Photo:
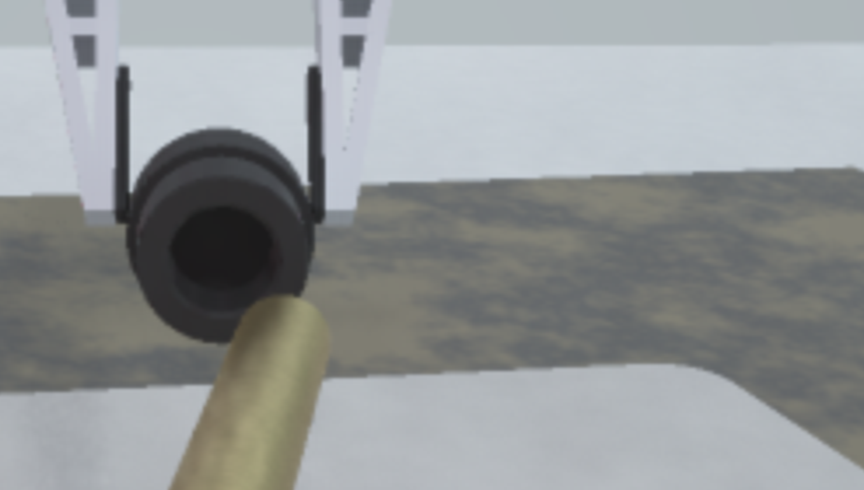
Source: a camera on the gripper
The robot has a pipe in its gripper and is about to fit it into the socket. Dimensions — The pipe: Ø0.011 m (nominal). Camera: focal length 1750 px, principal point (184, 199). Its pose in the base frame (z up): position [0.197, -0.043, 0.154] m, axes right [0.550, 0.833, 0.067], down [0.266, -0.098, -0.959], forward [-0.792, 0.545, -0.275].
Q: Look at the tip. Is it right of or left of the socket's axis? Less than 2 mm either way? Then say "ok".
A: right
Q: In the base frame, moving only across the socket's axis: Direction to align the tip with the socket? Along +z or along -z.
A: +z
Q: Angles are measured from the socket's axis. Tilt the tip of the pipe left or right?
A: Left
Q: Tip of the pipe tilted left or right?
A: Right
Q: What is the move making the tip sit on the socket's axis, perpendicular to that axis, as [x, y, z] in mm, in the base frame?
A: [-4.5, -5.9, 7.3]
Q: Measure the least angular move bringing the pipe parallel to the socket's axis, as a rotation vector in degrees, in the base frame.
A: [-2, -3, 10]
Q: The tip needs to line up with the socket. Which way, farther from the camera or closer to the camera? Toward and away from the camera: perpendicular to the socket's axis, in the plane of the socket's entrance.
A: closer
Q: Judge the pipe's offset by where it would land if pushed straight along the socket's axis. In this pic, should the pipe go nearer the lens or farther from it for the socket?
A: Nearer
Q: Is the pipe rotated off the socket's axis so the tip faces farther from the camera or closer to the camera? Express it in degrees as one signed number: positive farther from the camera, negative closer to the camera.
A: -1
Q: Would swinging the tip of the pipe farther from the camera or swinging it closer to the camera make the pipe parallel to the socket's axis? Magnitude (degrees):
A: 1° farther
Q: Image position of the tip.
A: (283, 340)
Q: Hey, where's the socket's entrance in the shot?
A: (222, 261)
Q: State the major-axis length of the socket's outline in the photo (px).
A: 109
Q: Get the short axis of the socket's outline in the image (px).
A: 105
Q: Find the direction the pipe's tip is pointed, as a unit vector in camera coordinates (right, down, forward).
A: [0.17, -0.26, 0.95]
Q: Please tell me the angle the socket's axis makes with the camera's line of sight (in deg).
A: 14
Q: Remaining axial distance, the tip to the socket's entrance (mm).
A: Hard to tell when looking along the axis: probably 0 to 14 mm. A side view would settle it.
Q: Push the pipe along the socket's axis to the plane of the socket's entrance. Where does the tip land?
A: (280, 325)
